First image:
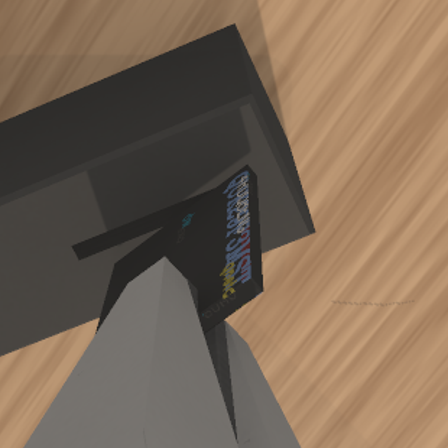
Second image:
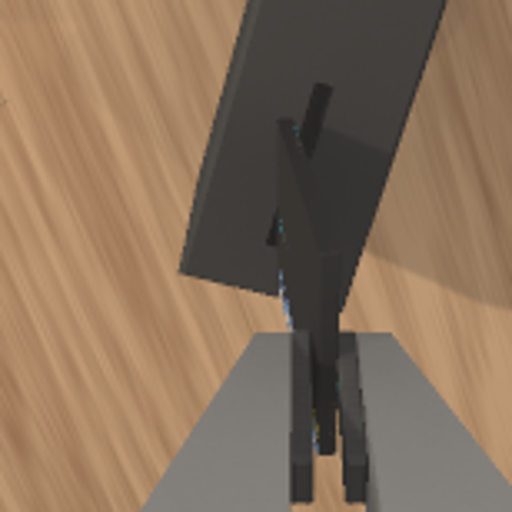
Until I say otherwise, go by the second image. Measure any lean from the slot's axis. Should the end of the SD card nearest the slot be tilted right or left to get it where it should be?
right

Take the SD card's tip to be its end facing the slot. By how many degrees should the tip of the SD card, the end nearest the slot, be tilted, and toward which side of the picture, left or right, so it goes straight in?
8° to the right

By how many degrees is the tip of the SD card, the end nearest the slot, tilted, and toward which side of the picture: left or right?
8° to the left

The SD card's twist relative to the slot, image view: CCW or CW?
CCW

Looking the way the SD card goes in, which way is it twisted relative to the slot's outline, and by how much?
Counterclockwise, 16°

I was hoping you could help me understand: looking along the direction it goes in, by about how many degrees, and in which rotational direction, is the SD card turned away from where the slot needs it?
16° counterclockwise

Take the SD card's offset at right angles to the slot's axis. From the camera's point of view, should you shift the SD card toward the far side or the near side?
The near side

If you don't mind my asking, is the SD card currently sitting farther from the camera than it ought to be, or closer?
farther

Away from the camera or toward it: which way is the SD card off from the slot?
away

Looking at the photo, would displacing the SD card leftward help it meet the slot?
No

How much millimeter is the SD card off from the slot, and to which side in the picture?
1.9 mm to the left

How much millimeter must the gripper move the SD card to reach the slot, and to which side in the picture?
1.9 mm to the right
